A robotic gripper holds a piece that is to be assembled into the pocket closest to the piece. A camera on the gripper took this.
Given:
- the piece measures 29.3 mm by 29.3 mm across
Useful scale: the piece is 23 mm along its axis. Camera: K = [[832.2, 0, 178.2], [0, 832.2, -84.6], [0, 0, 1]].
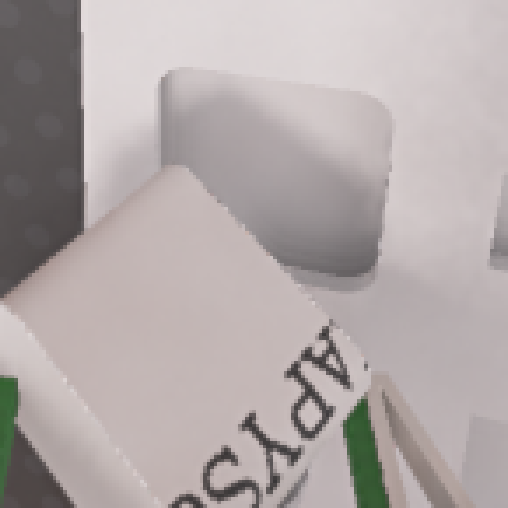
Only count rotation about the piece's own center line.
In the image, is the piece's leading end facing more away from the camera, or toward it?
away

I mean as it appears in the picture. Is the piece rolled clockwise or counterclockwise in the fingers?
clockwise

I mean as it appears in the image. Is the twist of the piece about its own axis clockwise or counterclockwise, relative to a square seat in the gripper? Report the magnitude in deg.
16° clockwise
